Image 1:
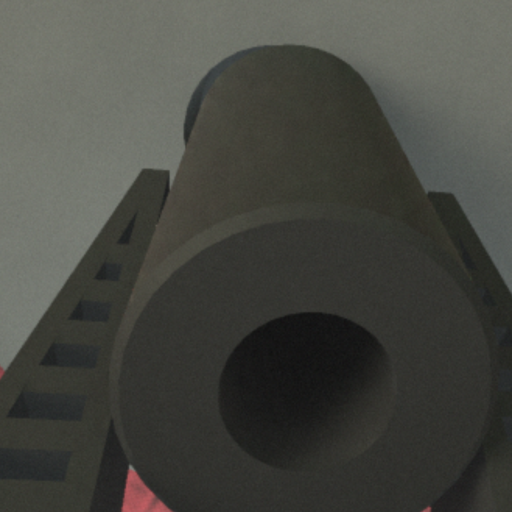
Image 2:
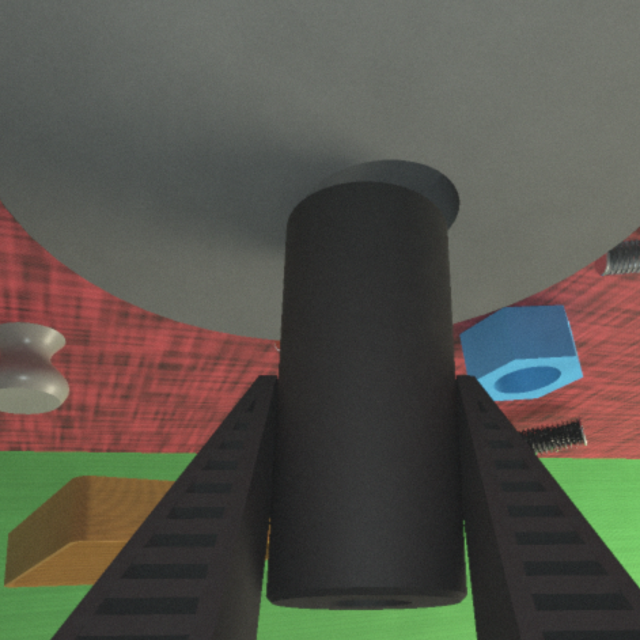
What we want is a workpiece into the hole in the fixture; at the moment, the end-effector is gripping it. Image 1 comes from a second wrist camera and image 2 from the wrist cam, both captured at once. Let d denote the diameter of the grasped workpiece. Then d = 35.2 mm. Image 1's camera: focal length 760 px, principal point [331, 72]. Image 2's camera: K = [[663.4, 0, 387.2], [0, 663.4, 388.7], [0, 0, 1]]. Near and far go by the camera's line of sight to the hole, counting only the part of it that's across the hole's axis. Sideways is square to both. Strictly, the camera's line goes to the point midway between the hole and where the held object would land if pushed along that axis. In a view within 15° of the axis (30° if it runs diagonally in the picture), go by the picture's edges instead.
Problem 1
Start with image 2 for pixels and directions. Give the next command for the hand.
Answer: Tilt the workpiece's tail end 7 degrees to the right, pivoting on its tip. Move the workpiece 3 mm to the right and 1 mm toward the viewer. Then guide it straight in.

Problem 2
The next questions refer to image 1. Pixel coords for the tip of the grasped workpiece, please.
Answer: [290, 137]

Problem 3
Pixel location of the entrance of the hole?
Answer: [275, 136]

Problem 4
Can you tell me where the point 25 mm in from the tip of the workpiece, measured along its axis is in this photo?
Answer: [293, 184]

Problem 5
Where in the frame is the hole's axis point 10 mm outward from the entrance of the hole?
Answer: [269, 151]

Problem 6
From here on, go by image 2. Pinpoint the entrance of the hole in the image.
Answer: [379, 216]

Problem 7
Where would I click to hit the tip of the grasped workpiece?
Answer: [367, 234]

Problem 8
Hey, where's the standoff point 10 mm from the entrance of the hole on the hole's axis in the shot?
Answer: [385, 254]

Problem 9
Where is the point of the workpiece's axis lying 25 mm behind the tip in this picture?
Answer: [367, 336]

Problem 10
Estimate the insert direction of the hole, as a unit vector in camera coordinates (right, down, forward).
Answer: [-0.13, -0.92, 0.37]

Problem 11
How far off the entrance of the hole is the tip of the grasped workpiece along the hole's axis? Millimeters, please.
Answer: 4 mm

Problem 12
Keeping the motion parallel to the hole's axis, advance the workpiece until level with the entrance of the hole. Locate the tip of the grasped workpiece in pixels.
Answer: [365, 221]

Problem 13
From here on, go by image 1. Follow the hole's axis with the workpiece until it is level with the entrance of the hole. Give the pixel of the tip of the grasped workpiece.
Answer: [292, 131]

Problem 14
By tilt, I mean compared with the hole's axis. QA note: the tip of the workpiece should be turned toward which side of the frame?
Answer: Right

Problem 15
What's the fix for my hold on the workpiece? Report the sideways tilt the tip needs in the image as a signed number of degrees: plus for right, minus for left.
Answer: 6°
